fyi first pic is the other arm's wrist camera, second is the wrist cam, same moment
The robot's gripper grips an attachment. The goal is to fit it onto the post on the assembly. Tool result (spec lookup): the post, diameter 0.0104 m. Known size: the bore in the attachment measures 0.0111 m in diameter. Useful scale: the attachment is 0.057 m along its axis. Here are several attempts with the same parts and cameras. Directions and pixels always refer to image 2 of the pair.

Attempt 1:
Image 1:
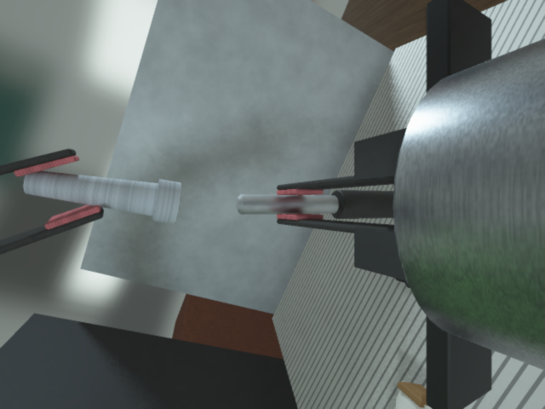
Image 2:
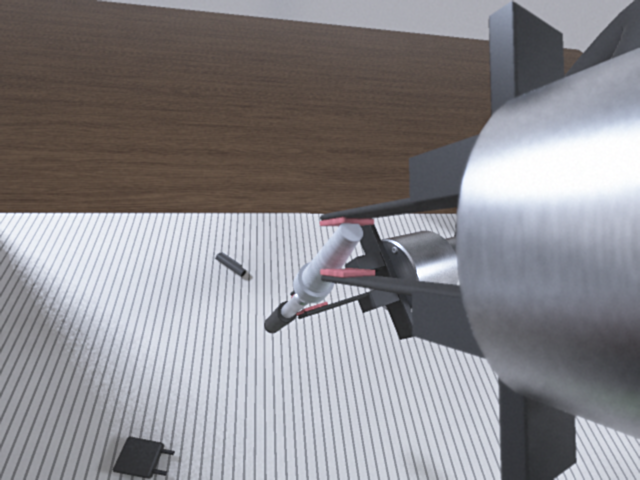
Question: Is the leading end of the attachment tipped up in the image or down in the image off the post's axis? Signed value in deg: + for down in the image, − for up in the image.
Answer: 9.9

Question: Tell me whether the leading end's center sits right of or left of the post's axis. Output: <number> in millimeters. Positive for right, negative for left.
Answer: -2.8

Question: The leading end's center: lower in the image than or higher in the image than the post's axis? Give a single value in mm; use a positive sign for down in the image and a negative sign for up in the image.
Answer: 0.2

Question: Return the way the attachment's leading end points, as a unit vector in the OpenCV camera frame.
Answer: [-0.31, 0.51, 0.80]

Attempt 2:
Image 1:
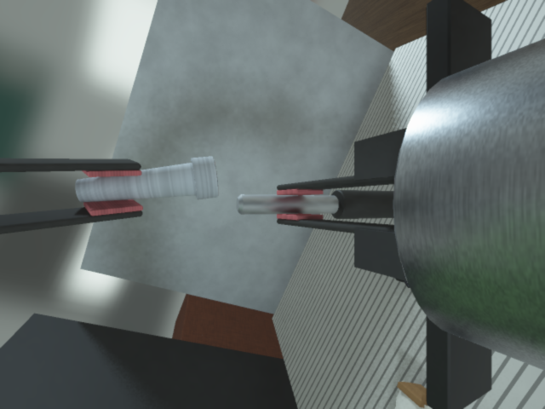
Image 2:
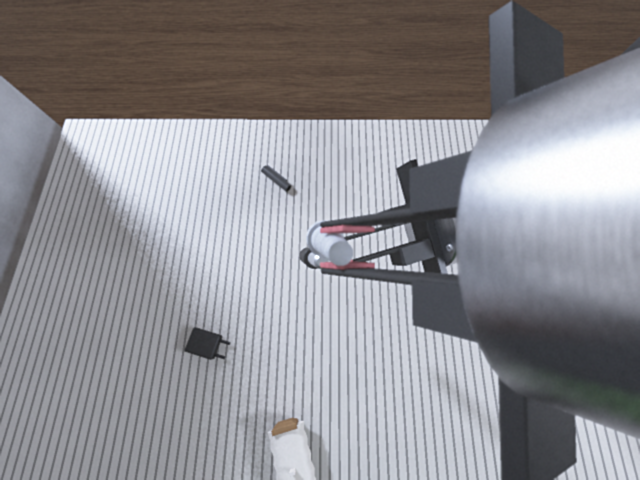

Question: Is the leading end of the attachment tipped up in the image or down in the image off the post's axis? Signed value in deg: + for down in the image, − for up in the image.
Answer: -7.9

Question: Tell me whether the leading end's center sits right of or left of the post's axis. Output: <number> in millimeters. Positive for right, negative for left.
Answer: -0.7

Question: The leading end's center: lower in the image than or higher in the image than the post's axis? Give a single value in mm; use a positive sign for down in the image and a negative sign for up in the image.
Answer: -13.8

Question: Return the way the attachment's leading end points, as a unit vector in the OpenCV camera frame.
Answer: [-0.11, -0.11, 0.99]

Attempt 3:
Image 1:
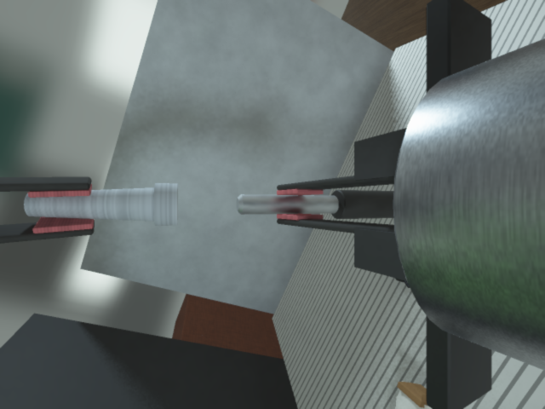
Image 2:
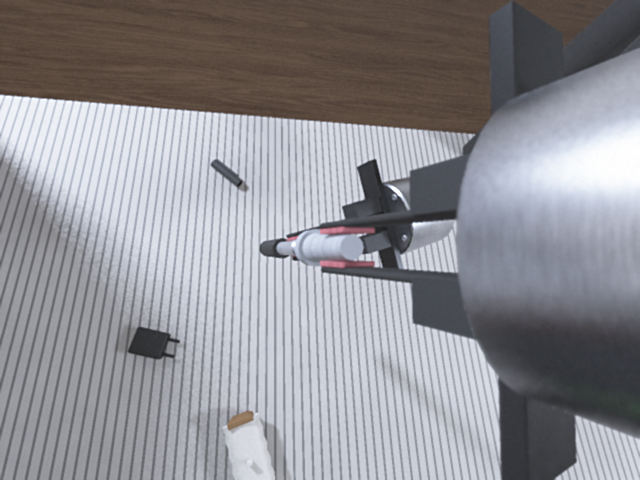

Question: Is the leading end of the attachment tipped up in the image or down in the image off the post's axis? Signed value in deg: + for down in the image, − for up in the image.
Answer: 0.0

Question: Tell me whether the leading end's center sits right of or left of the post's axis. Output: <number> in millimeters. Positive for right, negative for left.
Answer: 0.0

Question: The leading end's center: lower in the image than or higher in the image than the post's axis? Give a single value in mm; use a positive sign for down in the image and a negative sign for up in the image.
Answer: 0.0

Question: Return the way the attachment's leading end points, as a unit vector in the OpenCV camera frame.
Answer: [-0.30, 0.03, 0.95]

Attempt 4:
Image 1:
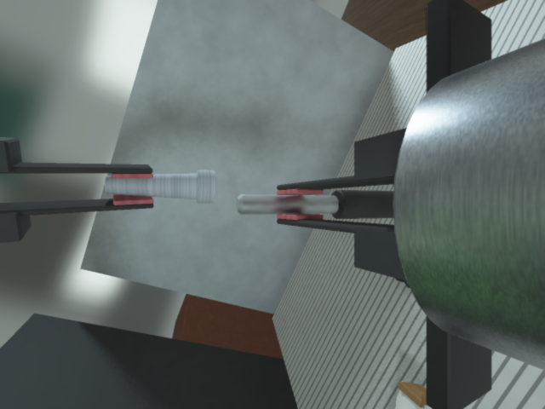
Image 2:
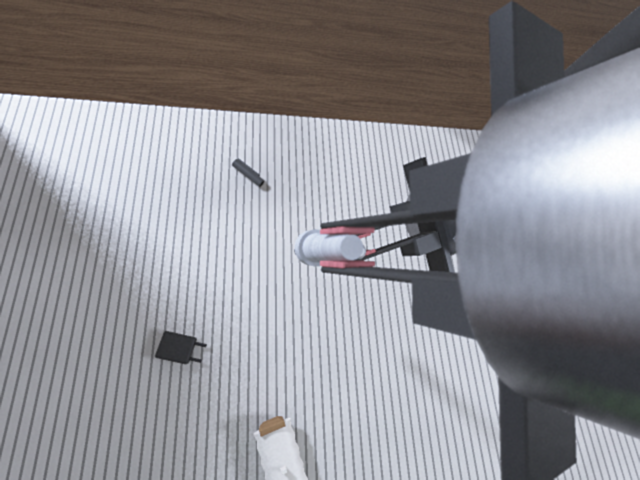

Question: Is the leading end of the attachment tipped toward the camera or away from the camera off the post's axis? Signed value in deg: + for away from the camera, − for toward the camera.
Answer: 0.0

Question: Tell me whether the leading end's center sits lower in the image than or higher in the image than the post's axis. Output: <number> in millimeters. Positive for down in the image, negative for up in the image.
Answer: -1.7

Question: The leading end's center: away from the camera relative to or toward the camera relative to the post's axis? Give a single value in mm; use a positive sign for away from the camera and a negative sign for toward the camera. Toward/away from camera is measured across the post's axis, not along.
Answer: -33.3

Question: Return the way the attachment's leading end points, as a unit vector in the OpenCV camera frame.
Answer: [-0.30, 0.03, 0.95]

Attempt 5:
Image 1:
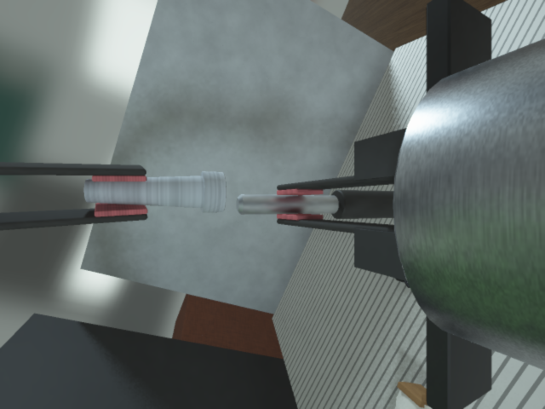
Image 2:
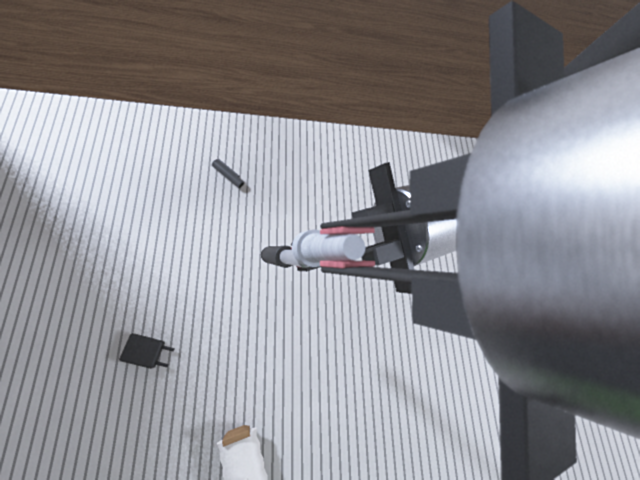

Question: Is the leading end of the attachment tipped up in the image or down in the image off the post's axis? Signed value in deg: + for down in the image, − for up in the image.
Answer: 0.3

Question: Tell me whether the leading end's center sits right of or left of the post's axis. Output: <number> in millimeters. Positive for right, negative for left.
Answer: -0.3

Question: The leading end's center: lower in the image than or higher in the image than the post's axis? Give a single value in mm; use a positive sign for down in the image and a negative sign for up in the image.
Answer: -6.2

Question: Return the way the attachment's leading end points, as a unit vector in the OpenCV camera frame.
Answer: [-0.34, 0.03, 0.94]
